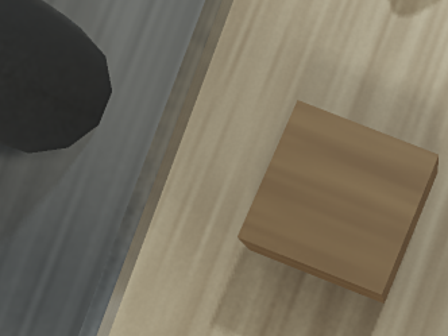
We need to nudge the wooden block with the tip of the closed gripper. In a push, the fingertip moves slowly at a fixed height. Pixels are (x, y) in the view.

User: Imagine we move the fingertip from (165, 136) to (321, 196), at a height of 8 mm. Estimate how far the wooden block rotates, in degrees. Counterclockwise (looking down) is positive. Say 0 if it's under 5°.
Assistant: 0
